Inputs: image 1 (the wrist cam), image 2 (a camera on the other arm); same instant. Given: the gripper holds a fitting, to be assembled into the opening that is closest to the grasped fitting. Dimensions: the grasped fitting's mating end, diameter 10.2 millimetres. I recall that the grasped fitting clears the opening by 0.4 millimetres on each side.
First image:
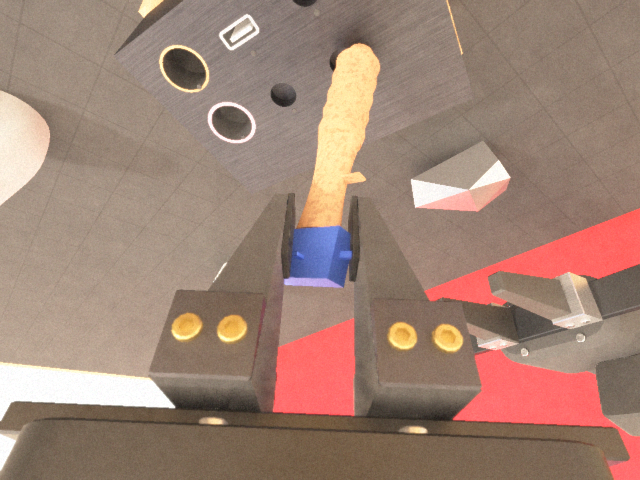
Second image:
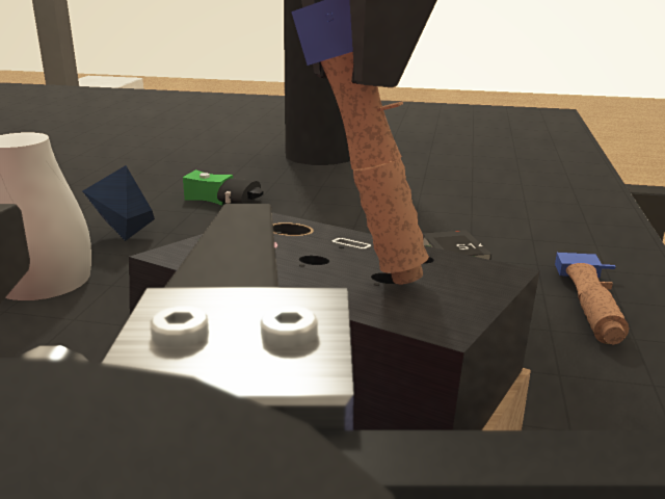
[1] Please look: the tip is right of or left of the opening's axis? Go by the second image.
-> Right
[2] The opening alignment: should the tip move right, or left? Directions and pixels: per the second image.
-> Left
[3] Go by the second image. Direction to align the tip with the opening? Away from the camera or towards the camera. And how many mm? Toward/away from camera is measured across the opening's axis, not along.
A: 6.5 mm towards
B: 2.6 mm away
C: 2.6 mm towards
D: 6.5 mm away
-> B
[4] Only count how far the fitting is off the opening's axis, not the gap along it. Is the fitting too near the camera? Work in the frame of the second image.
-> Yes
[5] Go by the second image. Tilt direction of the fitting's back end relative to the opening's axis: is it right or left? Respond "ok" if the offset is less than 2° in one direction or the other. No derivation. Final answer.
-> Left
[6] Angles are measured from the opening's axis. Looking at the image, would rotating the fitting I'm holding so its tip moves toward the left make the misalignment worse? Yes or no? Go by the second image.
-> No
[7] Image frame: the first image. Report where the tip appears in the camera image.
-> [360, 54]
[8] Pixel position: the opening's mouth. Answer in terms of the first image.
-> [343, 62]
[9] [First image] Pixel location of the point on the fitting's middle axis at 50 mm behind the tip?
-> [333, 167]
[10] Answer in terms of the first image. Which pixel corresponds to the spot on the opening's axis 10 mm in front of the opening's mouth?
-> [343, 75]
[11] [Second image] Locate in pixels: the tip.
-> [408, 277]
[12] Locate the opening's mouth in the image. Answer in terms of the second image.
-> [387, 278]
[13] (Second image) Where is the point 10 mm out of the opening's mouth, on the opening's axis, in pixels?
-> [390, 249]
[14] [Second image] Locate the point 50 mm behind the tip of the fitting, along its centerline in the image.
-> [367, 130]
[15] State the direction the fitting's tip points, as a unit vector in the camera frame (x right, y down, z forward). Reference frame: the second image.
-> [0.29, 0.92, 0.28]
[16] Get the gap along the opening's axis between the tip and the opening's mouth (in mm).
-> 1.9 mm
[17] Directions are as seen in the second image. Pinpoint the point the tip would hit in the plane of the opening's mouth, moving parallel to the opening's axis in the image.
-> [407, 283]
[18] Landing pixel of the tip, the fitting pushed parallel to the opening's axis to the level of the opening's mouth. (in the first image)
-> [360, 52]
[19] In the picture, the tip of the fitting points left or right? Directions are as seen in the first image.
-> right
